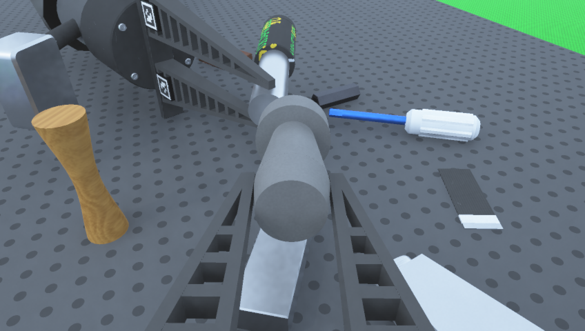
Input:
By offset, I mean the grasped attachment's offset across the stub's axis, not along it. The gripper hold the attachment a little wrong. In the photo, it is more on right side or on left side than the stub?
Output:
Right side
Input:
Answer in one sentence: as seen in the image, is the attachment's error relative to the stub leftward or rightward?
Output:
Its error is rightward.
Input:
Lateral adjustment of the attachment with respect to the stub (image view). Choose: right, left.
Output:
Left
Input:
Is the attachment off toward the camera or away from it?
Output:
toward
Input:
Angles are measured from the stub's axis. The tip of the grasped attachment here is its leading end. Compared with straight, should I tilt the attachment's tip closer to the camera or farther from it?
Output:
Closer to the camera.
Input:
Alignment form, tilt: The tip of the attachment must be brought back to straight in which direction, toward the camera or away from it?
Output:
The tip must be brought back 9.1° toward the camera.
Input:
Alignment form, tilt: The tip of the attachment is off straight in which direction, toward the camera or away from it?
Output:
The tip is off straight by 9.1° away from the camera.
